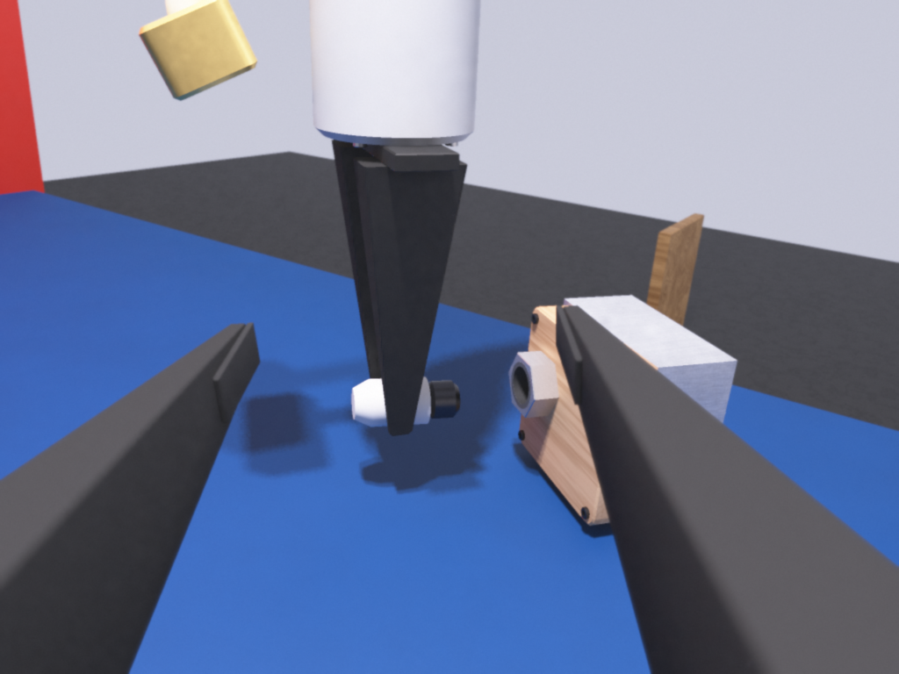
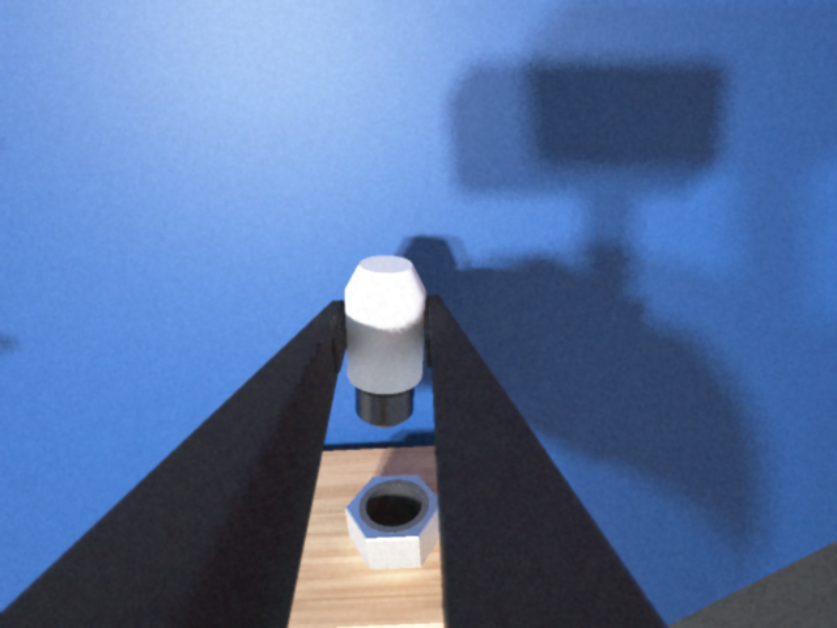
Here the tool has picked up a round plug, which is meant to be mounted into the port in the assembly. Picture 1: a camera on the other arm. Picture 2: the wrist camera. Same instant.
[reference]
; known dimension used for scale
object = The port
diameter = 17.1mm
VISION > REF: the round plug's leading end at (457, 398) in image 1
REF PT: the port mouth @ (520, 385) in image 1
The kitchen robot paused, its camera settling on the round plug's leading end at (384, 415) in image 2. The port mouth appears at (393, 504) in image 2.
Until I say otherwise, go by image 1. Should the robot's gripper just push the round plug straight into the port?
No. Swing the round plug's tail end 2.3 degrees down in the image and 4.7 degrees closer to the camera, pivoting on its tip. Shift the round plug 3.3 mm up in the image and 1.3 mm closer to the camera. Then slide it straight in.
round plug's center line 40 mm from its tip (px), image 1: (366, 403)
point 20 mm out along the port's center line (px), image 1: (479, 388)
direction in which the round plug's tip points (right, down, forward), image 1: [0.97, -0.03, 0.24]
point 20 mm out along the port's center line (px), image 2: (388, 452)
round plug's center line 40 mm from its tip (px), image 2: (385, 284)
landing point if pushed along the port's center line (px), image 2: (392, 496)
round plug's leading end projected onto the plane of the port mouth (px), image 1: (520, 392)
